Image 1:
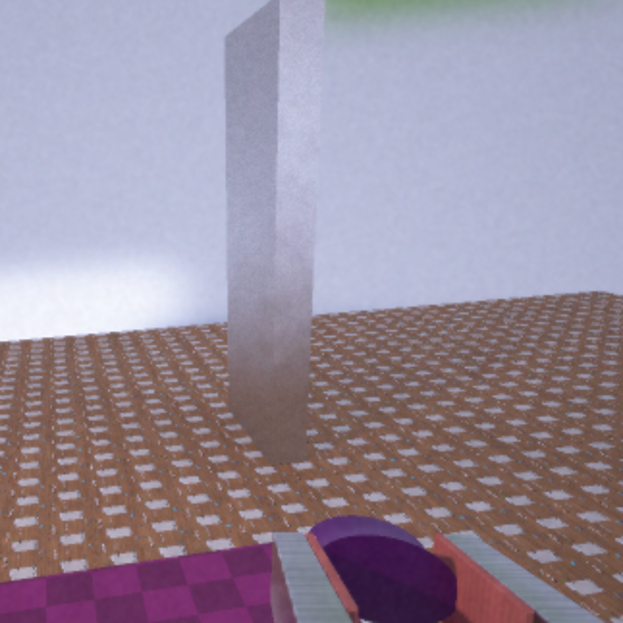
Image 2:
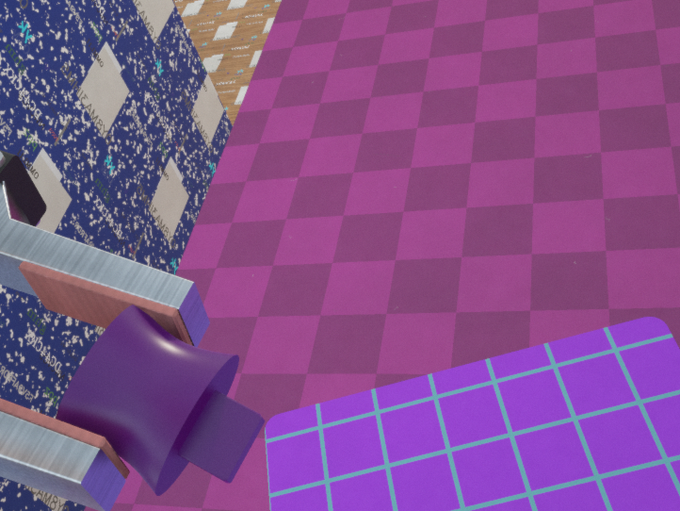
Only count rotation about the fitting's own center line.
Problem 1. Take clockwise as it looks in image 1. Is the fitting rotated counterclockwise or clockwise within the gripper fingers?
clockwise

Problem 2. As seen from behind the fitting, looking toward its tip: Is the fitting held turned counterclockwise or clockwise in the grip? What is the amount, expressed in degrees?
clockwise, 12 deg
